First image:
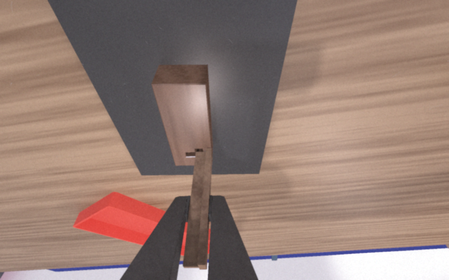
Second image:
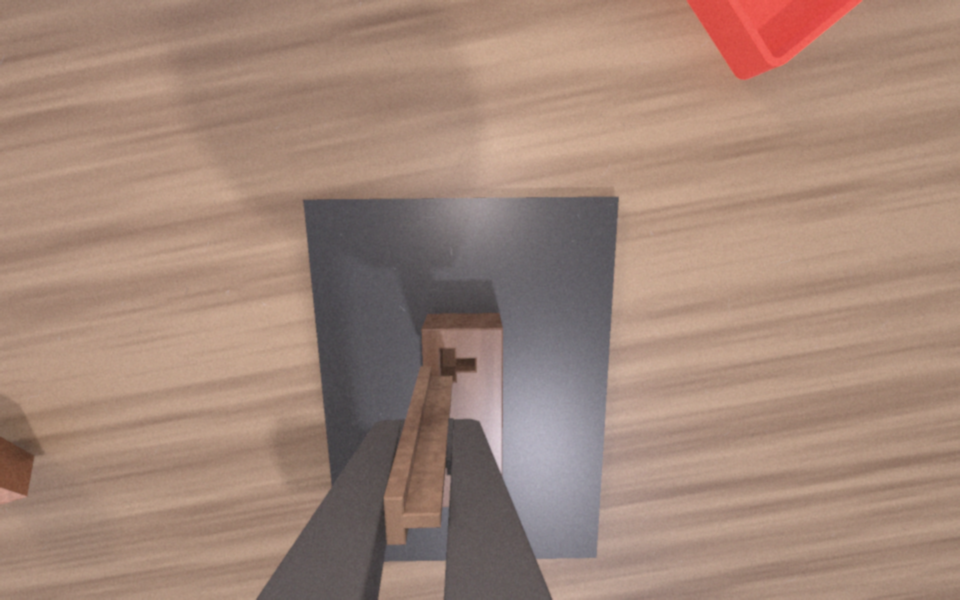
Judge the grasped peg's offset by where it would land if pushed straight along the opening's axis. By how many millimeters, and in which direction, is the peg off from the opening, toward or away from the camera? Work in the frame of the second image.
6.2 mm away from the camera

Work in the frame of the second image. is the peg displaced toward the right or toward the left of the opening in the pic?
toward the left

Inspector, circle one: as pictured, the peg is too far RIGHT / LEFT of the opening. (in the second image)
Left

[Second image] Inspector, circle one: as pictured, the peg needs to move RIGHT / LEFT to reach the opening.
Right
